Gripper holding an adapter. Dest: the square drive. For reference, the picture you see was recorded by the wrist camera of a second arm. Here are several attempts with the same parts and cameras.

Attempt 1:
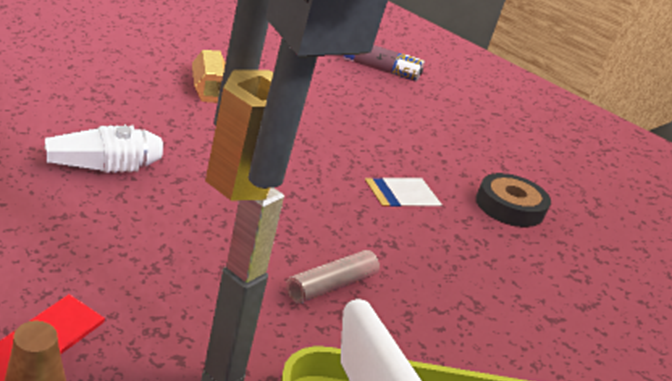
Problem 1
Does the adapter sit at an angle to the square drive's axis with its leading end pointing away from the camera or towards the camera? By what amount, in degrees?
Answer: Away, 3°
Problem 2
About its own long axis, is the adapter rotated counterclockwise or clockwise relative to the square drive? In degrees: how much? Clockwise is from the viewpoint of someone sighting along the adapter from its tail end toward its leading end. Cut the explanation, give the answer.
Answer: Counterclockwise, 1°
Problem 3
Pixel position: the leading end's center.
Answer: [239, 181]
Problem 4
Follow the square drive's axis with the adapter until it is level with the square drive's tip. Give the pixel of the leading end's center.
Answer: [239, 183]

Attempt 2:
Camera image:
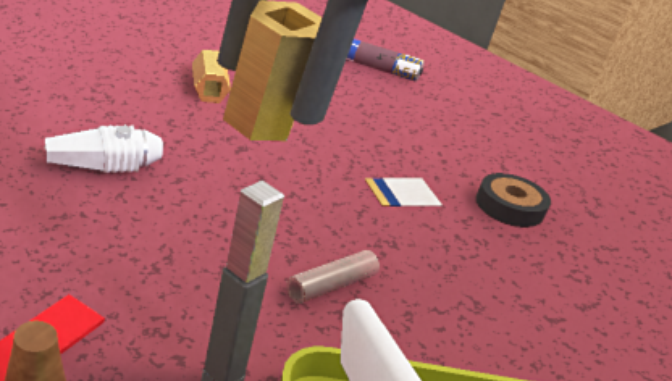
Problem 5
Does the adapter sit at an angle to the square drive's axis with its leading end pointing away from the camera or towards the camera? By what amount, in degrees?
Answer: Away, 4°
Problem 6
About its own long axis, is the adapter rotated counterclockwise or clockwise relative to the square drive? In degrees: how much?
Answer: Counterclockwise, 2°
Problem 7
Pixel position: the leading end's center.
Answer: [258, 121]
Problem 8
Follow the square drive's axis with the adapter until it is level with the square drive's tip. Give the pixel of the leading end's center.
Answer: [246, 184]

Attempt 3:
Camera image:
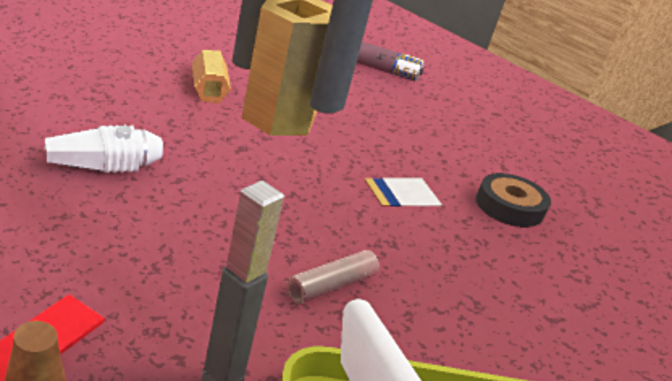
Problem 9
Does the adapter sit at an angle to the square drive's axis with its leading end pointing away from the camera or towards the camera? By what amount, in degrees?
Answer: 0°
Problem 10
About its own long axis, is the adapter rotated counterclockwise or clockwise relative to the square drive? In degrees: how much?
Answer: 0°
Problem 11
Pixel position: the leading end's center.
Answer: [278, 118]
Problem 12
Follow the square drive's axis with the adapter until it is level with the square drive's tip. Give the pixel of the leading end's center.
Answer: [263, 190]

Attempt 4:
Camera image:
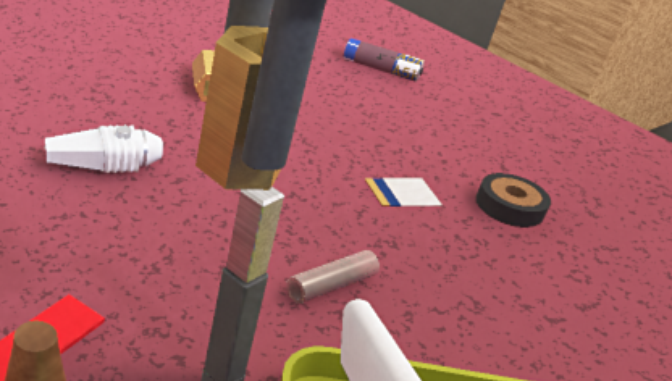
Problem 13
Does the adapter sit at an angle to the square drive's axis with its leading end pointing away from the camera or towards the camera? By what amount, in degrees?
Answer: Away, 1°
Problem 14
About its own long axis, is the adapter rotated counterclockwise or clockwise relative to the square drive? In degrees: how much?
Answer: Clockwise, 3°
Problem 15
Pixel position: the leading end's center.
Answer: [239, 167]
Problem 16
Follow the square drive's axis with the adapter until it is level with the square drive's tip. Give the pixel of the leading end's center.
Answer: [222, 255]

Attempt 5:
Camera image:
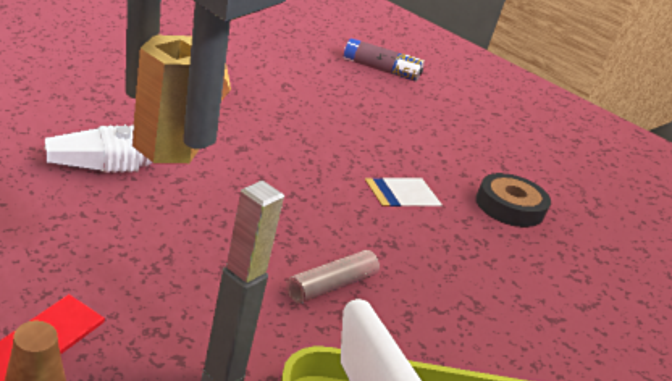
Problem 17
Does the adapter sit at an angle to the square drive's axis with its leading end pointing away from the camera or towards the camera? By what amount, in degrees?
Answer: 0°
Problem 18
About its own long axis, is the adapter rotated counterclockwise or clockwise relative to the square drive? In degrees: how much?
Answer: Clockwise, 2°
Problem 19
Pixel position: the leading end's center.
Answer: [166, 147]
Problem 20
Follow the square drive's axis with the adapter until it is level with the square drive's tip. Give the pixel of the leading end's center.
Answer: [165, 159]

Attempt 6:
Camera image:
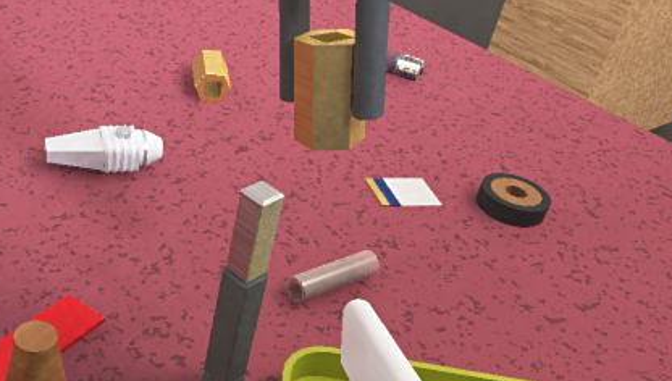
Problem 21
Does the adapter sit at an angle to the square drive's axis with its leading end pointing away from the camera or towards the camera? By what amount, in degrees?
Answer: Towards, 8°
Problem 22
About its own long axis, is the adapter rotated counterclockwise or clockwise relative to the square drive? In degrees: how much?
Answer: Clockwise, 19°
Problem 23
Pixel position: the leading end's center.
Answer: [329, 139]
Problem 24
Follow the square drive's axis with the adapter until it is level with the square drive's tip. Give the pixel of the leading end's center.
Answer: [323, 162]
